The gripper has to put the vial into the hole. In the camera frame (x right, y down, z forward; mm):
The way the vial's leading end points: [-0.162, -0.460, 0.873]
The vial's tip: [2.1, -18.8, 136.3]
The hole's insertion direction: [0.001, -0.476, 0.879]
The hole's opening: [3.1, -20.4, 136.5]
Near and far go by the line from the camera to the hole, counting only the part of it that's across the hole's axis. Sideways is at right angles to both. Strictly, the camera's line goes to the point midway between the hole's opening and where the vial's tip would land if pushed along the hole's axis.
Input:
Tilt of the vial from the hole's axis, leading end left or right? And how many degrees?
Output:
9° left
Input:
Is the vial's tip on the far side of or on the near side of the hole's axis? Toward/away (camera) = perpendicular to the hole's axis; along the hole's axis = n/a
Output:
far side
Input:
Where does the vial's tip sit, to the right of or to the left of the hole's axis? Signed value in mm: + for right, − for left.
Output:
-1.1
